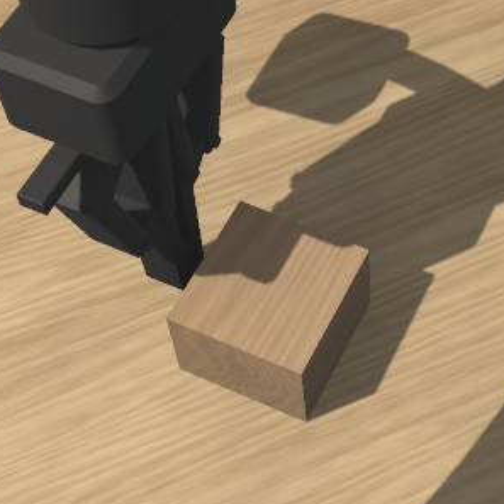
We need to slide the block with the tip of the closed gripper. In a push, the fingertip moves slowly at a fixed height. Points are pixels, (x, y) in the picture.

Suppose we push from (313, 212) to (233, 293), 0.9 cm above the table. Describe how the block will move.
It slides, and turns counterclockwise by about 30° (seen from above).
